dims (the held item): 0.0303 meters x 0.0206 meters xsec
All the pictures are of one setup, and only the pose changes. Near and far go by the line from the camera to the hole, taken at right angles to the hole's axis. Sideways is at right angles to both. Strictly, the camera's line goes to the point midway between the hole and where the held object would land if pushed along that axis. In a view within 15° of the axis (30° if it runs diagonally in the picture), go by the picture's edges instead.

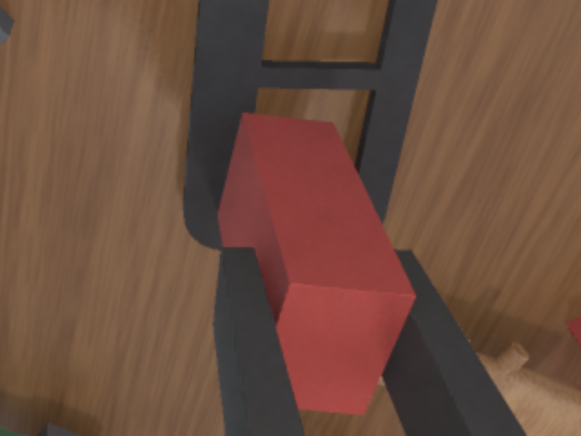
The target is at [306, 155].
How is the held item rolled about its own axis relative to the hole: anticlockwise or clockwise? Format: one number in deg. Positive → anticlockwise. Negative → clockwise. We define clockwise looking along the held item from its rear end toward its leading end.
-6
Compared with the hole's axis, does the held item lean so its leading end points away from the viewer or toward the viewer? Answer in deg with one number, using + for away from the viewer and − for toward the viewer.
-1
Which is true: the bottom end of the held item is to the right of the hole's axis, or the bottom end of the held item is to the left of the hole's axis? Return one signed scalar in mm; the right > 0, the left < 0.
-8.4
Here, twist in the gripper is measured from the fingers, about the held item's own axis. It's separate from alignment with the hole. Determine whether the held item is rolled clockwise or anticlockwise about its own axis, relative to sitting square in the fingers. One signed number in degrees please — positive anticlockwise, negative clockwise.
-6

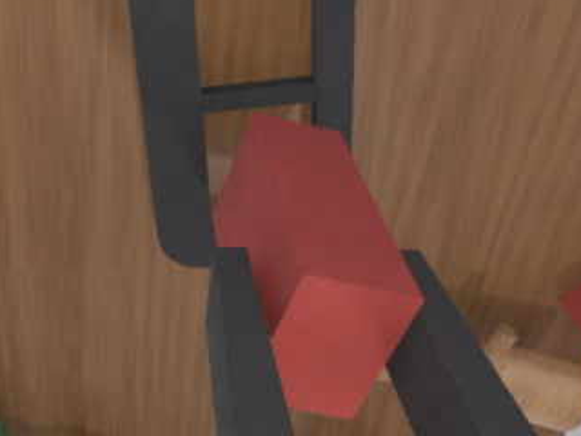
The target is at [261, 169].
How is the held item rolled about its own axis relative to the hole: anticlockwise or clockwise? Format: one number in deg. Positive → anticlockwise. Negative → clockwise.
-21
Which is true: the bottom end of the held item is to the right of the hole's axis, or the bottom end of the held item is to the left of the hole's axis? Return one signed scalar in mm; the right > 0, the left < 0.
2.3
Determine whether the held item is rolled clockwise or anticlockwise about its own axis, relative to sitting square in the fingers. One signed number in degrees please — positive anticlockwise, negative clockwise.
-13

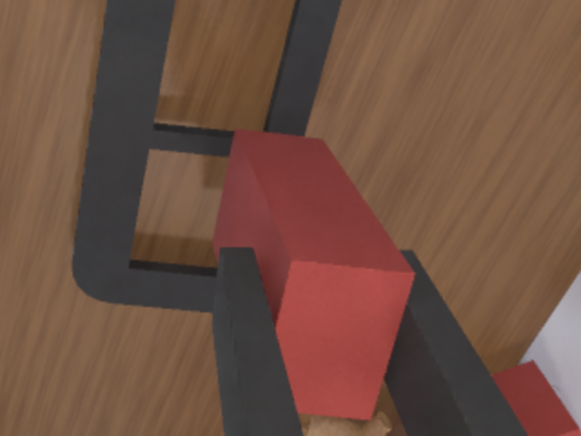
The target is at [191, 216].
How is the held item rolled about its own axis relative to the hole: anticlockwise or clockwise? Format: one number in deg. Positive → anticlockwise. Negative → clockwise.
-1
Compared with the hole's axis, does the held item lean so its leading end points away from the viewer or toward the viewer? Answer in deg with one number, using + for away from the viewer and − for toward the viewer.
6
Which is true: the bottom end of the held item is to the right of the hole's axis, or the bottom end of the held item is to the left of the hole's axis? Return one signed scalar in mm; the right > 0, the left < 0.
18.7
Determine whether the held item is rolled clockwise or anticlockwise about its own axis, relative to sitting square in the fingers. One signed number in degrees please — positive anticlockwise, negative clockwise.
-7

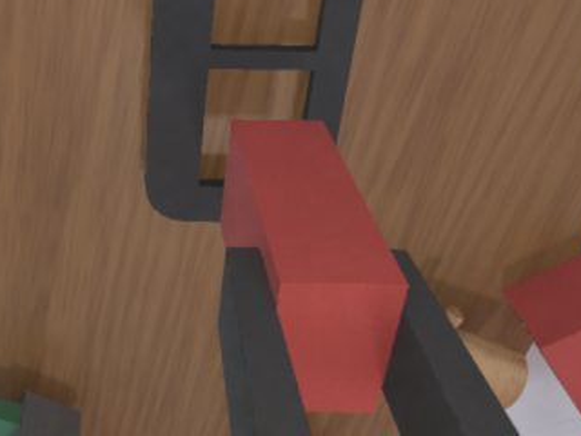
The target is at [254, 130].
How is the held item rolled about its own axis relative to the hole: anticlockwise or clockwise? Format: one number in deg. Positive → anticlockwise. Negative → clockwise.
0
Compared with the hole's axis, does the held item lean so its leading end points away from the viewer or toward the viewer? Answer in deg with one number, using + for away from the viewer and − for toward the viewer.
0
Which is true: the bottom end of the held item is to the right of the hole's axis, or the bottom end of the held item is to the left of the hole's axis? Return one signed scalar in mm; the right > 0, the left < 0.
0.0
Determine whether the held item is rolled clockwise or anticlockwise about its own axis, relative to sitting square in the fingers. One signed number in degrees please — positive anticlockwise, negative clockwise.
0

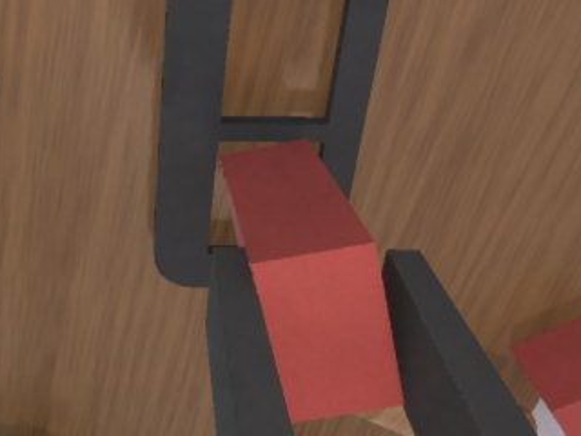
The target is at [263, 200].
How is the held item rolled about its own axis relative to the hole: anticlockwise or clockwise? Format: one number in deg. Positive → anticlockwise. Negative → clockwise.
14
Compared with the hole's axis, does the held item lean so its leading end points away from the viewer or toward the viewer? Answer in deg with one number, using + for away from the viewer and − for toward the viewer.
15
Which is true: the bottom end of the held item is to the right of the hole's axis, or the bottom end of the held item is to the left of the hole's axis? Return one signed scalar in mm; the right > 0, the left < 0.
2.0
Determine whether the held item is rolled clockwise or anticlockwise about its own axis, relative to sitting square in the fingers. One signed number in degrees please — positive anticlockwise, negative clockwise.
14

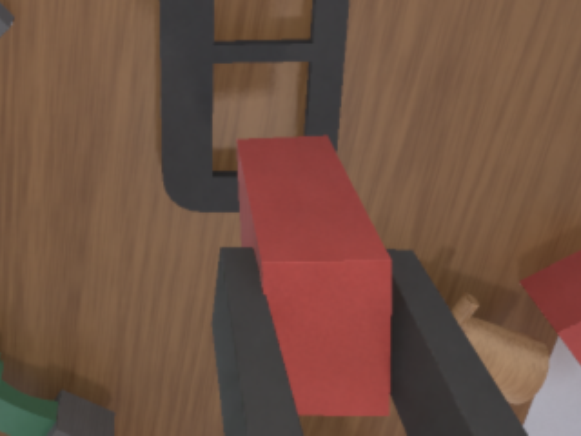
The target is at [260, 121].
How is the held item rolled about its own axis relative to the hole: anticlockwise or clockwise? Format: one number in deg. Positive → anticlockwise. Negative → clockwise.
3
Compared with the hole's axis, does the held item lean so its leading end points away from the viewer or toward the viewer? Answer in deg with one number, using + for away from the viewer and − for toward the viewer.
6
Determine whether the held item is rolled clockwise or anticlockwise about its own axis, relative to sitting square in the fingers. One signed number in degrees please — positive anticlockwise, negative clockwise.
6

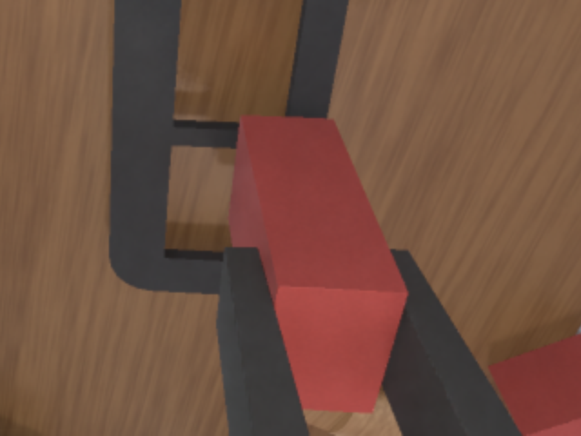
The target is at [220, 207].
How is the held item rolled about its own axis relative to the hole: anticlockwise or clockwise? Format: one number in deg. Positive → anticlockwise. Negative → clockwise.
0
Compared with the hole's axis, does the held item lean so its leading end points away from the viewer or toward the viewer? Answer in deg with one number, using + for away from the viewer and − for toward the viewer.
0
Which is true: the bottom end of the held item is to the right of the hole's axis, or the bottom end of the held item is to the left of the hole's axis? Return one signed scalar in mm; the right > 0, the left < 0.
15.2
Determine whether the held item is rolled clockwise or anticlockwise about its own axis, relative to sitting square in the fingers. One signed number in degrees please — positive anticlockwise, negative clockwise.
0

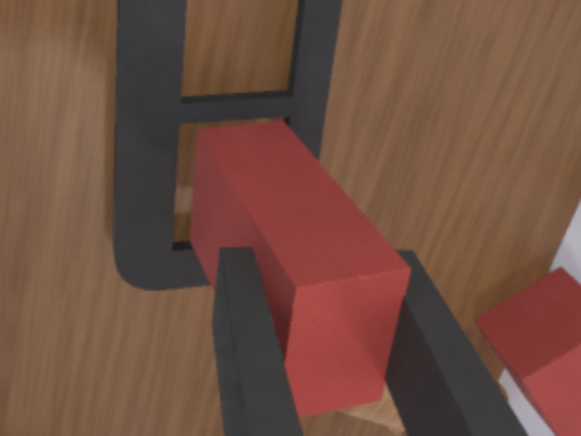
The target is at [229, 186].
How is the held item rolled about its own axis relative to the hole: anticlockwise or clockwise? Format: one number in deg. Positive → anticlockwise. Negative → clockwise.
0
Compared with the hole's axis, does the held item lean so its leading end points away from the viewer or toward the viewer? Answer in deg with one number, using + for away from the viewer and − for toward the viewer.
-2
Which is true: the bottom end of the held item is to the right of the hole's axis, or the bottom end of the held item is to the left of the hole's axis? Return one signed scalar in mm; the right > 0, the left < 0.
1.7
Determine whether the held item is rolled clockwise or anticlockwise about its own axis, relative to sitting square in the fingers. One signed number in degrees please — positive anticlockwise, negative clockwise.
0
